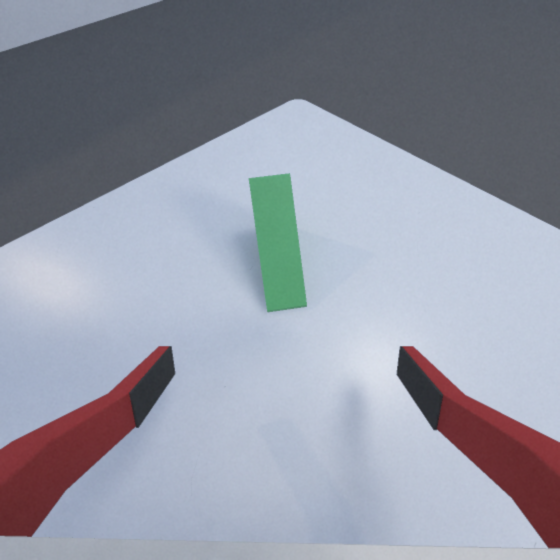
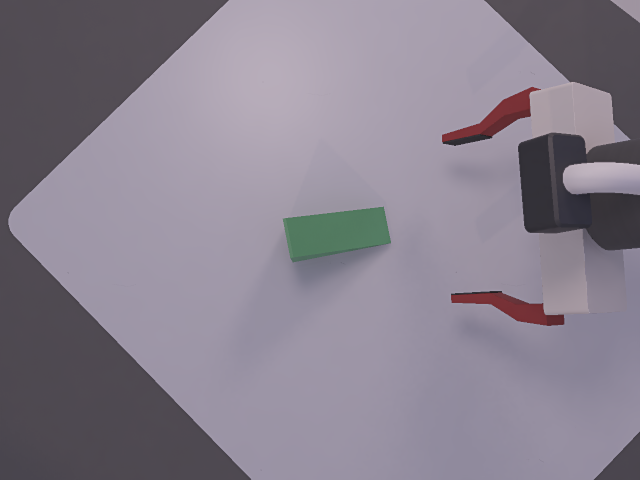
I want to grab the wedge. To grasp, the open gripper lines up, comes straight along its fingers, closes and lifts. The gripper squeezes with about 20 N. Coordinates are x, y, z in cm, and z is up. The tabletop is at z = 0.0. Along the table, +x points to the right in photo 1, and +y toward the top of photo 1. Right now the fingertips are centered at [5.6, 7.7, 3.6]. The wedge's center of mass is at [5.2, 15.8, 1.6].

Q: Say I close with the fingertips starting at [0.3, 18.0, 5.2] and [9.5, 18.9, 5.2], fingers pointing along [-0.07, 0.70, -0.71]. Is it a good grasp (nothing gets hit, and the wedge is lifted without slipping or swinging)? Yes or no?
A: No
